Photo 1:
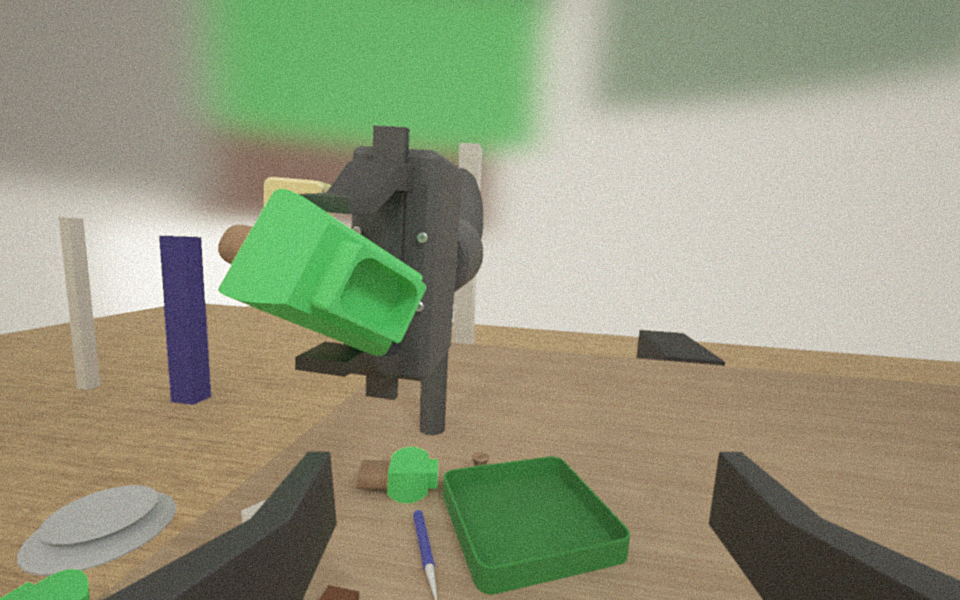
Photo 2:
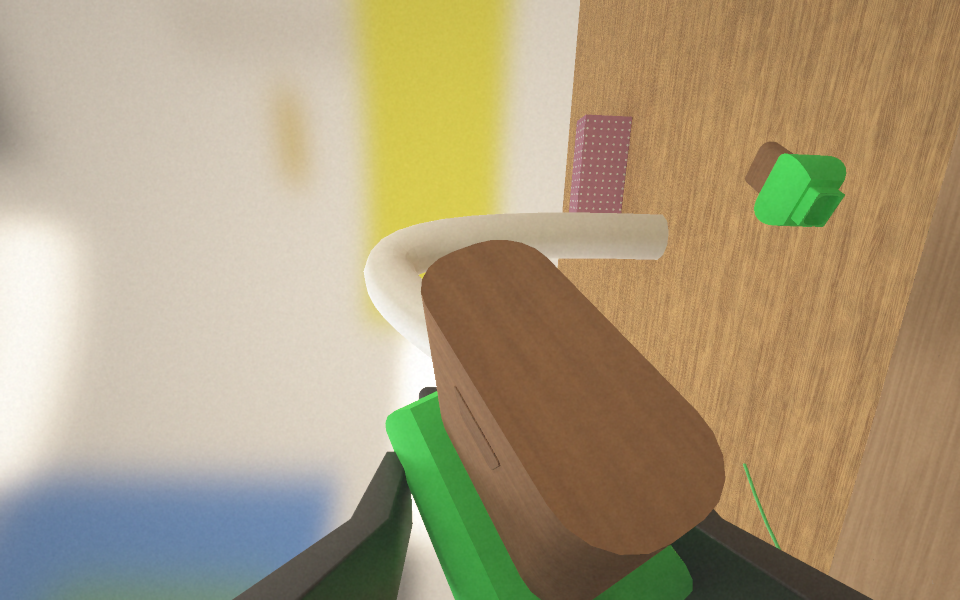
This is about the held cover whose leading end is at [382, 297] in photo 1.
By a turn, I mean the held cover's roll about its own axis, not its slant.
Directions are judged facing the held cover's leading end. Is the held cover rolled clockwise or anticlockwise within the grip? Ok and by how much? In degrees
28 deg clockwise
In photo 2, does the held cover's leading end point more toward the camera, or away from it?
away
